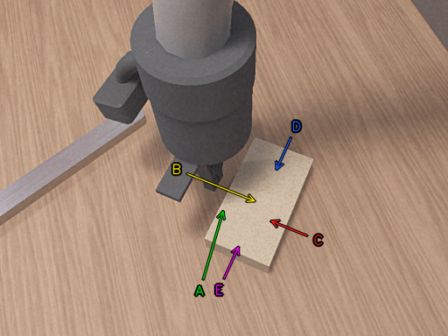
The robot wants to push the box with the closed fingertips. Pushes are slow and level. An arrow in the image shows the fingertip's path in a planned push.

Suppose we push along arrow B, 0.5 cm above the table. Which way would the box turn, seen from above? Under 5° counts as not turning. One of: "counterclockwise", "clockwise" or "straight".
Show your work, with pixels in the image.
The push goes from [187, 173] to [254, 200].
In the image, it goes mostly right.
The center of mass is at [261, 202].
The push's line passes through the center of mass.
Pushing right, through the center of mass, slides it with almost no turn.
Answer: straight
